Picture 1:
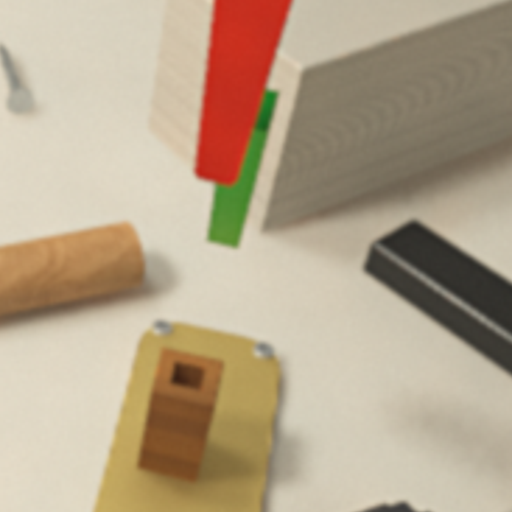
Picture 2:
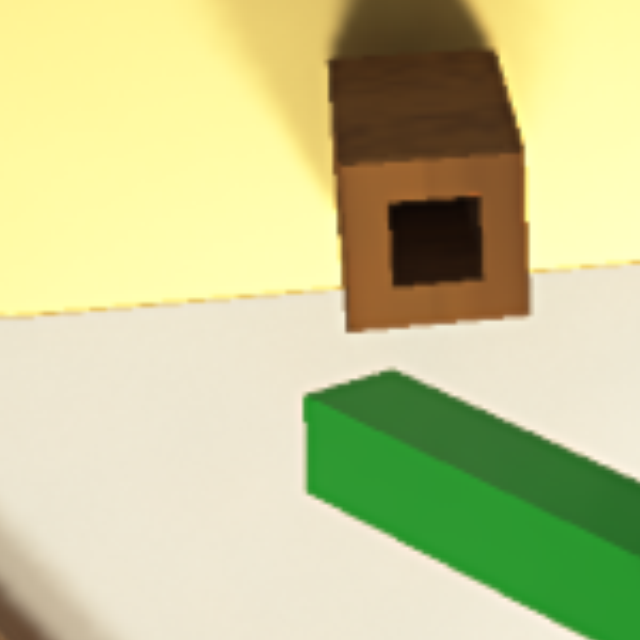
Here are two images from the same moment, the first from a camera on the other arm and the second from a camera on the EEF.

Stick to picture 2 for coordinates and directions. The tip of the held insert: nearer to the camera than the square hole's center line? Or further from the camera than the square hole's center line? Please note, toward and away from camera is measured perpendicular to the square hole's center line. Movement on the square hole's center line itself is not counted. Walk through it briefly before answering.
Picture 2: tip at (347, 428), square hole at (436, 241)
Picture 1: tip at (226, 230), square hole at (188, 375)
Let g be the gap along the axis, d the offset away from picture 2's camera, and s the offset to the right in picture 2
s ≈ -8.3 mm
In picture 2 it looks 11.7 mm out along the axis: 0.34 g + 0.94 d + 0.05 s = 11.7
In picture 1 it looks 33.1 mm out along the axis: 0.67 g - 0.05 d - 0.74 s = 33.1
Solving: g = 40.1 mm, d = -1.6 mm
Final answer: nearer
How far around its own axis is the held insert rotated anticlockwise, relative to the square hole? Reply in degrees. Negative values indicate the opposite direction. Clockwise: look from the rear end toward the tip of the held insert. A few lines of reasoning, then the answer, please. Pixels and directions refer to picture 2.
Across its tip, its midline runs from (346, 379) to (347, 476)
Matched to the square hole, that would run from (344, 380) to (349, 476)
So it's rolled about 2° clockwise
Final answer: -2
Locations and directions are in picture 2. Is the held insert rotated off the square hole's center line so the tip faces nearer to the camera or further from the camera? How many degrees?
3 deg nearer
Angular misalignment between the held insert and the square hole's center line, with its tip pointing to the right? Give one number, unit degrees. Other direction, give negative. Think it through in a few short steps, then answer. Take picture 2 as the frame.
Tip at (347, 428)
20 mm back along its center line: (525, 515)
If it were straight, that would be at (357, 553)
The difference has a component of 172.2 px to the right
At about 16.06 px/mm, that's 172.2 / 16.06 = 10.7 mm
Its rear end leans asin(10.7 / 20) = 32° that way, so its tip points to the left
Final answer: -32
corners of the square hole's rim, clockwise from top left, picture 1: (175, 360), (206, 367), (201, 390), (170, 383)
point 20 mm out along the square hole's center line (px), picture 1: (200, 318)
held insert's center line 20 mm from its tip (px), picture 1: (231, 203)
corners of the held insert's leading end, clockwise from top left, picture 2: (300, 393), (390, 367), (391, 462), (302, 491)
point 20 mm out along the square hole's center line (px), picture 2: (451, 327)
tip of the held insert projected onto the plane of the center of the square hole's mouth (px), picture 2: (331, 236)
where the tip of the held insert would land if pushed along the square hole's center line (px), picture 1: (198, 351)
